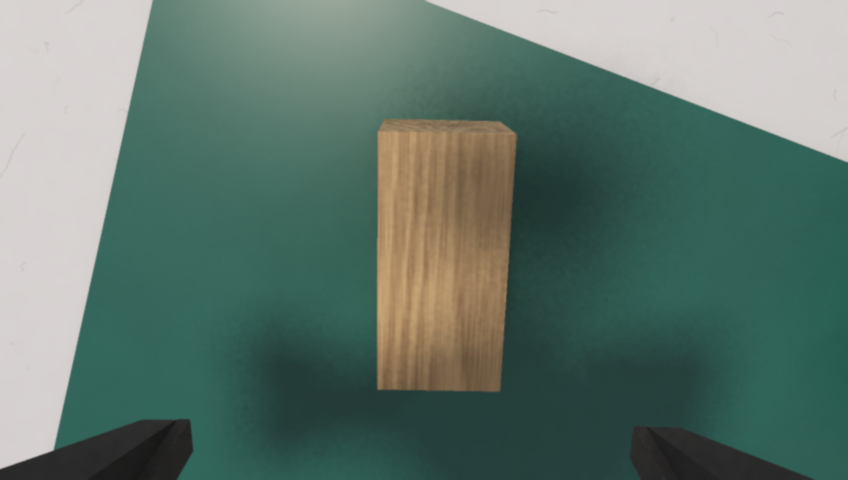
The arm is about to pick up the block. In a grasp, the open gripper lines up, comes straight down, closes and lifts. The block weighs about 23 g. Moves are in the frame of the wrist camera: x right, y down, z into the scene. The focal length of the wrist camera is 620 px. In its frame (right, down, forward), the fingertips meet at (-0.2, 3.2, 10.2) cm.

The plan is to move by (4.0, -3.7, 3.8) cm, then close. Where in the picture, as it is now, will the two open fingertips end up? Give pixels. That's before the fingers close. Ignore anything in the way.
(433, 218) and (751, 224)

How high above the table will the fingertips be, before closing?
1.1 cm

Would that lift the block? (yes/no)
no

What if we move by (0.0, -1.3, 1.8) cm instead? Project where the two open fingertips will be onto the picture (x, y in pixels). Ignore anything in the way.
(228, 339) and (599, 345)

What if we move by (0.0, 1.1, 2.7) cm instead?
(243, 445) and (589, 450)
